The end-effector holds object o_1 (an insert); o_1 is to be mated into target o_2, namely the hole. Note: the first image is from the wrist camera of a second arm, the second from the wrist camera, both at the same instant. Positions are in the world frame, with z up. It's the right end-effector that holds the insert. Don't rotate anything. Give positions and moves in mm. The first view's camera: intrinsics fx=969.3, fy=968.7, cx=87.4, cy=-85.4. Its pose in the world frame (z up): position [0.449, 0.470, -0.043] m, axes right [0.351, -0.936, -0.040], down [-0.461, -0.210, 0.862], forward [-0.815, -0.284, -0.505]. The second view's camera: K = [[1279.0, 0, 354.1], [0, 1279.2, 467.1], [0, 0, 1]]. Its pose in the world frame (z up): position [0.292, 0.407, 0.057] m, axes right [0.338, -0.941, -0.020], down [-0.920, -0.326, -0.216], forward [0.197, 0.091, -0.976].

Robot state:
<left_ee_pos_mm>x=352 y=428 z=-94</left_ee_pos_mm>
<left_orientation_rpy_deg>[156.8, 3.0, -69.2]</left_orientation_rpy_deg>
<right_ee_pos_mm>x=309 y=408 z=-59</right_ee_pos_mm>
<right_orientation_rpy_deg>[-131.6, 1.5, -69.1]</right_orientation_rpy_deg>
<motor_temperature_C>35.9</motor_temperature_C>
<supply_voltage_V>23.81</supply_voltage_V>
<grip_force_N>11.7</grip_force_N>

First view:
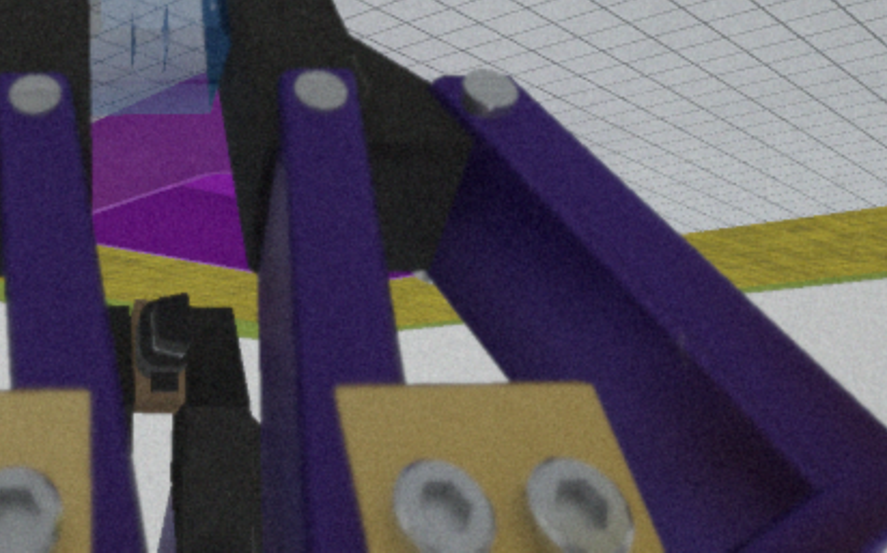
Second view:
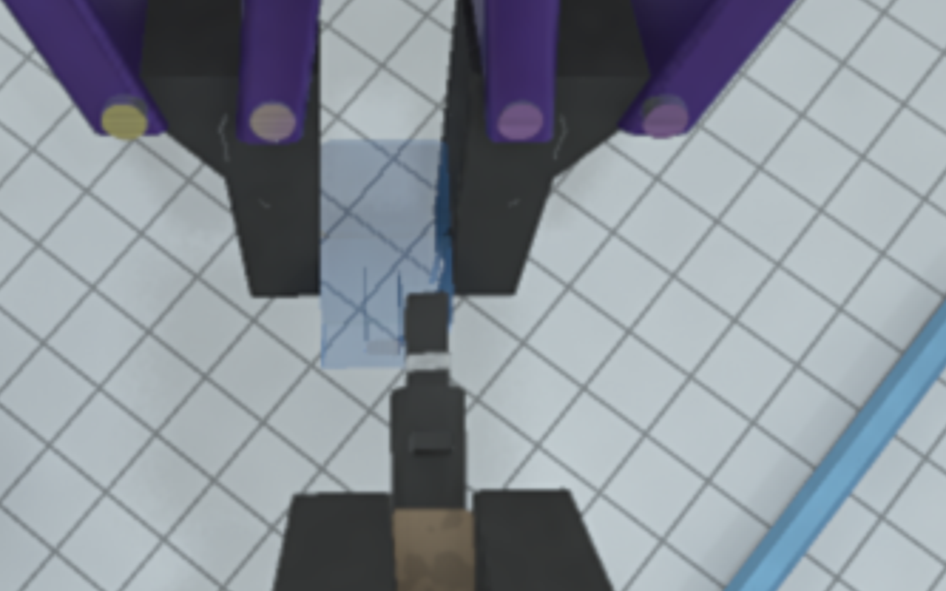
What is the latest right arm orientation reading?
[-131.6, 1.5, -69.1]
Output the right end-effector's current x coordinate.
309
